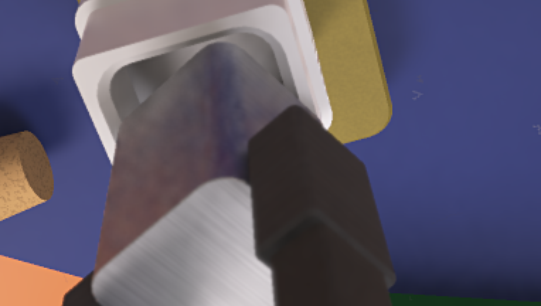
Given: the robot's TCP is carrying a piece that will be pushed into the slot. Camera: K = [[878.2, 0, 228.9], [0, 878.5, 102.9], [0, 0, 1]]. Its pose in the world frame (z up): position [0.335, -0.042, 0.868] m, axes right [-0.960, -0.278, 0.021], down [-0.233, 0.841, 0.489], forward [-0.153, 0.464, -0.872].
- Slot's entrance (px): [207, 125]
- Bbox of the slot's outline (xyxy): [98, 29, 310, 211]
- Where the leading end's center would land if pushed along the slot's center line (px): [221, 127]
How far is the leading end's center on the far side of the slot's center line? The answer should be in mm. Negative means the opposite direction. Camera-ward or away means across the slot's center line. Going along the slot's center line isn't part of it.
+0.3
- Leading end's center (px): [221, 134]
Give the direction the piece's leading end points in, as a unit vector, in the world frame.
[0.00, -0.01, -1.00]
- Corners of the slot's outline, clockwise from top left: [98, 76], [266, 29], [310, 171], [155, 211]
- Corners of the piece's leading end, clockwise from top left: [106, 135], [222, 29], [336, 134], [221, 226]
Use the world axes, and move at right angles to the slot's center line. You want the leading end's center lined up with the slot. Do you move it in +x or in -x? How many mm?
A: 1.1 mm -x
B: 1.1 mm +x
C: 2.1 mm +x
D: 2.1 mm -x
C
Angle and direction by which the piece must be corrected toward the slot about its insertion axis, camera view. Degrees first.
28° clockwise
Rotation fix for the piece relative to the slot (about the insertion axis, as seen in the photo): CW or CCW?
CW
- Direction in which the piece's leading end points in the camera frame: [-0.02, -0.50, 0.87]
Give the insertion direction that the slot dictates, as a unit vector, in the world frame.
[0.00, 0.00, -1.00]
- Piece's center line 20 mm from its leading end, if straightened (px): [223, 212]
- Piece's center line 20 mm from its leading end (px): [223, 213]
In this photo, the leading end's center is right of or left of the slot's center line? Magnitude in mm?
2.1 mm right
